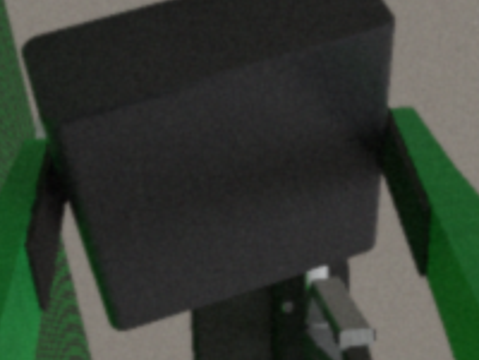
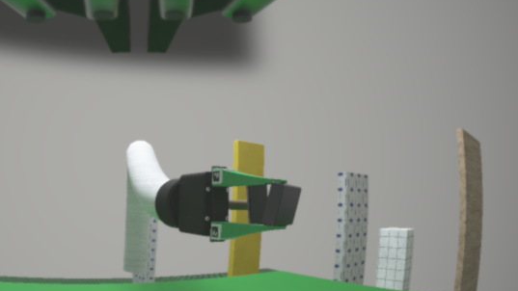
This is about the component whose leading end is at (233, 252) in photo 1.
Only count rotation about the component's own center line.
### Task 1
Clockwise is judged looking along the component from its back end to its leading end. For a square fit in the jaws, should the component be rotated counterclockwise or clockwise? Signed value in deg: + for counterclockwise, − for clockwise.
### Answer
-14.5
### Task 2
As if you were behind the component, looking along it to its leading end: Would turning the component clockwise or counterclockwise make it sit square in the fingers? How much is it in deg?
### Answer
Clockwise, 14.5°
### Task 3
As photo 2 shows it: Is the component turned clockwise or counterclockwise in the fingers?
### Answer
Clockwise
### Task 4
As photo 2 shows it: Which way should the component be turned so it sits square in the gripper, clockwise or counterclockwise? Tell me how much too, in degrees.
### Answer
Counterclockwise, 14.5°
